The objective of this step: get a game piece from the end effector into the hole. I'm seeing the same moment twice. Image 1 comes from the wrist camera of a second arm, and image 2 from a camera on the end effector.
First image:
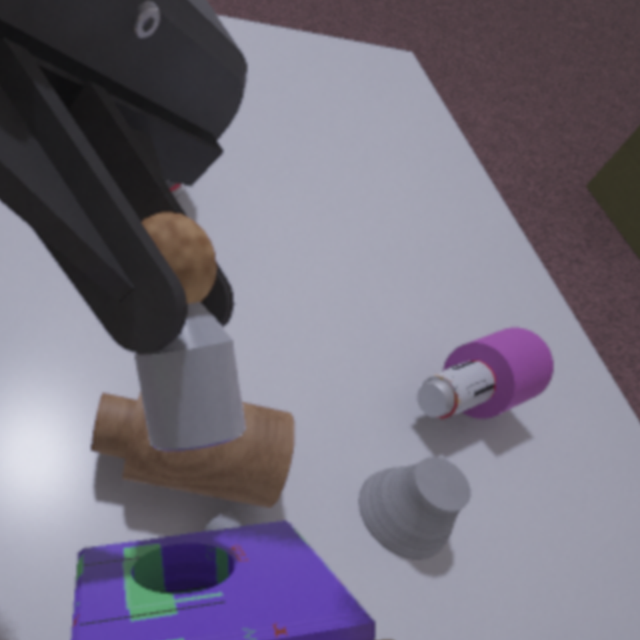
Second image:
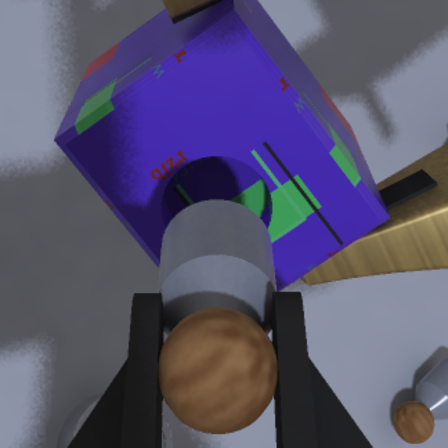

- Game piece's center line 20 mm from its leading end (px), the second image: (217, 335)
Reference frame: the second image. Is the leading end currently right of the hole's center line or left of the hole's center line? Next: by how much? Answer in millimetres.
0.1 mm left
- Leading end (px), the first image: (198, 438)
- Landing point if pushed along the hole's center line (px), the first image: (207, 570)
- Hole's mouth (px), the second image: (216, 208)
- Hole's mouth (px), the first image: (183, 566)
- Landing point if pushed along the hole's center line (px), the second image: (215, 182)
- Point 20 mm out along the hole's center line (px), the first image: (174, 458)
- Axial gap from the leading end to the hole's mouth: 23.7 mm
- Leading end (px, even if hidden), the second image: (216, 246)
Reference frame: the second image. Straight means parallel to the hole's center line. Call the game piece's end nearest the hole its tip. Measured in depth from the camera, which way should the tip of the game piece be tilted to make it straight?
Away from the camera
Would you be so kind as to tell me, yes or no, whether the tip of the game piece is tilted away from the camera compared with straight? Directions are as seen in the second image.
No
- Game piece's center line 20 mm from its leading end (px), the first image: (177, 309)
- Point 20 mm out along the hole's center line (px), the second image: (217, 264)
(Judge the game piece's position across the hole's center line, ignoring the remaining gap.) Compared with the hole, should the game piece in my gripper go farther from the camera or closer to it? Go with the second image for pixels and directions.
It should go farther from the camera.
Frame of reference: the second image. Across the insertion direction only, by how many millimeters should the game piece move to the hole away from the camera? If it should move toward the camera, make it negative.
+4.6 mm
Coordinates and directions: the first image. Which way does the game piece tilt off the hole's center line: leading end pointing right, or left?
Right
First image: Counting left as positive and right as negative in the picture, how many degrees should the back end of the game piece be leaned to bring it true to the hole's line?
-5°
